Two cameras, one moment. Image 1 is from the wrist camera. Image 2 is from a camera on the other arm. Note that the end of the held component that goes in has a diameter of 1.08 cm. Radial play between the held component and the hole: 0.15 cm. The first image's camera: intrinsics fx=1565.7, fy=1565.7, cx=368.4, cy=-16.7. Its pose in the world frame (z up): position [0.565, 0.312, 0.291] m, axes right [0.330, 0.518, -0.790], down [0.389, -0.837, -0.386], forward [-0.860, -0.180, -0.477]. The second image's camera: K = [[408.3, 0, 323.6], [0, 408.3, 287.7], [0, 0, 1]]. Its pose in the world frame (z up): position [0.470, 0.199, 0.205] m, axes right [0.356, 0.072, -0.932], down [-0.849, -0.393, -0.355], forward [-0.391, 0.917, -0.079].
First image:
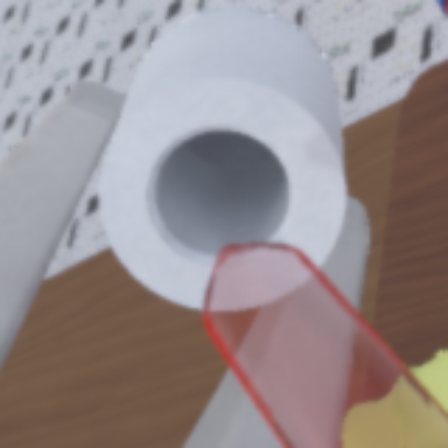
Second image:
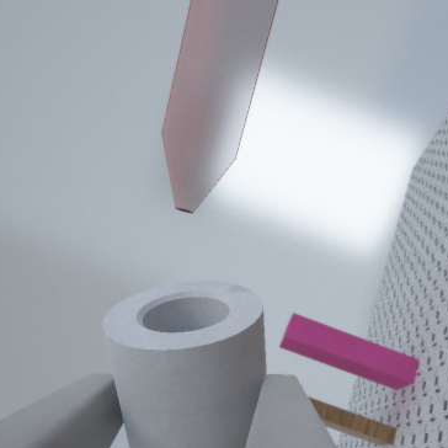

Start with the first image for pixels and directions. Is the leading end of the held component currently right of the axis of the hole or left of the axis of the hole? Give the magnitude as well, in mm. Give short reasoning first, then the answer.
Leading end at (230, 257), hole at (222, 197)
Gap along the axis ≈ 16.2 mm
Pushed straight in, it lands at (237, 193)
Its miss has a component of 14.8 px right
Scale that way ≈ 9.93 px/mm
Offset = 14.8 / 9.93 = 1.5 mm
Answer: 1.5 mm right

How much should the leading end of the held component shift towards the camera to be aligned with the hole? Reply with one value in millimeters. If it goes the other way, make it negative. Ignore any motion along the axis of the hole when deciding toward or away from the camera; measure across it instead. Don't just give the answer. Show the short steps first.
The first image: leading end at (230, 257), hole at (222, 197)
The second image: leading end at (184, 210), hole at (186, 309)
Let g be the gap along the axis, d the offset away from the first image's camera, and s the offset to the right in the first image
s ≈ 1.5 mm
In the first image it looks 5.3 mm out along the axis: 0.36 g + 0.93 d - 0.01 s = 5.3
In the second image it looks 14.9 mm out along the axis: 0.91 g - 0.42 d - 0.01 s = 14.9
Solving: g = 16.1 mm, d = -0.5 mm
Answer: -0.5

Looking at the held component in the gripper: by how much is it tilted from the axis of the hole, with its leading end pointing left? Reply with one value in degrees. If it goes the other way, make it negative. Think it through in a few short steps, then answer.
Leading end at (230, 257)
30 mm back along its center line: (349, 412)
If it were straight, that would be at (210, 425)
The difference has a component of 137.2 px right
At about 13.7 px/mm, that's 137.2 / 13.7 = 10.0 mm
Its back end leans asin(10.0 / 30) = 19° that way, so its leading end points left
Answer: 19
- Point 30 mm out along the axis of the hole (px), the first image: (203, 330)
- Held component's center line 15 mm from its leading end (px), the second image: (209, 109)
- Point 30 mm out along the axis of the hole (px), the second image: (160, 111)
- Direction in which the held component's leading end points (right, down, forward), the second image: [-0.32, 0.92, 0.23]
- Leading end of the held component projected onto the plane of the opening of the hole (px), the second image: (196, 306)

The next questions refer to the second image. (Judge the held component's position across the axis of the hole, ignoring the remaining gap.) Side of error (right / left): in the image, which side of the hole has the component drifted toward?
Right
